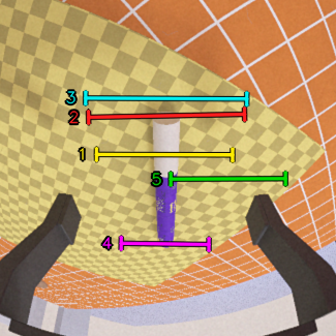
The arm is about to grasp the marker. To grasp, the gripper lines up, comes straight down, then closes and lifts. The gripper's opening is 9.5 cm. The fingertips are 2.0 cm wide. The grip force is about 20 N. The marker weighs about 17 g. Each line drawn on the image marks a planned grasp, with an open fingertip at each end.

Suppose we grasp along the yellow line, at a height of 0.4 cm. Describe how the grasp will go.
It's held firmly, and lifts cleanly.
